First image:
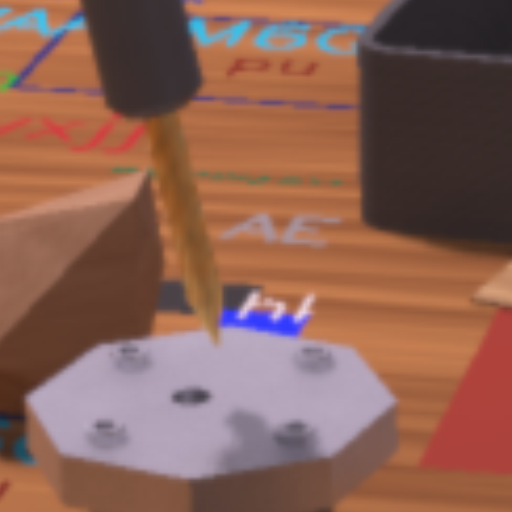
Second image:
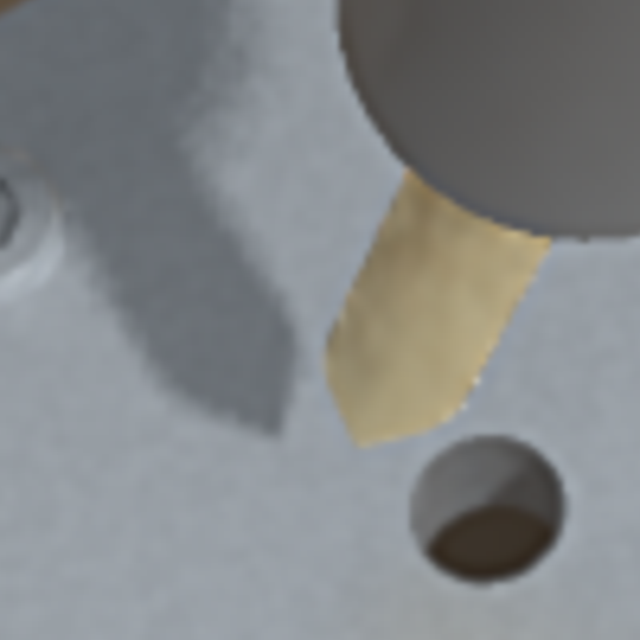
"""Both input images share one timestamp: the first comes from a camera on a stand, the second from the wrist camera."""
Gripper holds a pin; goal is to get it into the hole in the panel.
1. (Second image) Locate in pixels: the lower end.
(361, 436)
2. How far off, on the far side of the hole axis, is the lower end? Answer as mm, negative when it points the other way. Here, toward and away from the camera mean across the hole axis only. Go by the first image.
-1
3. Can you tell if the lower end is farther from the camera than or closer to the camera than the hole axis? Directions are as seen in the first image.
Closer
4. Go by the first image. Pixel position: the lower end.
(217, 345)
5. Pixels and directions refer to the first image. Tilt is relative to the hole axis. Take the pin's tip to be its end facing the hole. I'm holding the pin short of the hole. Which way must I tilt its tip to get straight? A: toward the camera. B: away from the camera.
B
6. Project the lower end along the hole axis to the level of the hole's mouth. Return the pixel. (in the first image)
(218, 398)
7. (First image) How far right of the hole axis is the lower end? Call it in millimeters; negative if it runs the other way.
4
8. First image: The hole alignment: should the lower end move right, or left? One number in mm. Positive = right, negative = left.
-4
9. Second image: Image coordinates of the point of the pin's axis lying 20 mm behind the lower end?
(466, 231)
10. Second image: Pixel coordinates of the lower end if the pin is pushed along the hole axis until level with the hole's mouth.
(374, 513)
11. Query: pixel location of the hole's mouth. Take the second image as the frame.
(487, 509)
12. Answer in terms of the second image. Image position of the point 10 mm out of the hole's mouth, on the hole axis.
(477, 415)
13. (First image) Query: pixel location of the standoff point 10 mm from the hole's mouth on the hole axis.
(189, 330)
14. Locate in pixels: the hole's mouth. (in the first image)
(191, 396)
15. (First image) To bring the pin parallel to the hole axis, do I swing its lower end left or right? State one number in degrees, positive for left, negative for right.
12
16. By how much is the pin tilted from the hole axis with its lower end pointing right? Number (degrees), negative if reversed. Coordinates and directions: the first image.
12
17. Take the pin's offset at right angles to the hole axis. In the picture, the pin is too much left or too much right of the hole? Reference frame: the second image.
Too much left
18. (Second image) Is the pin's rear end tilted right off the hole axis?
Yes
